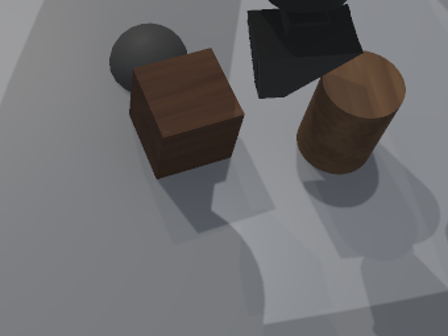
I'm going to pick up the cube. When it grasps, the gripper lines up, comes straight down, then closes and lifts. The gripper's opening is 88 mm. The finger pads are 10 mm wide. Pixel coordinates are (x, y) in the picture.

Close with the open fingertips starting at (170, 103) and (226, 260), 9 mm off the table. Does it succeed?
No.
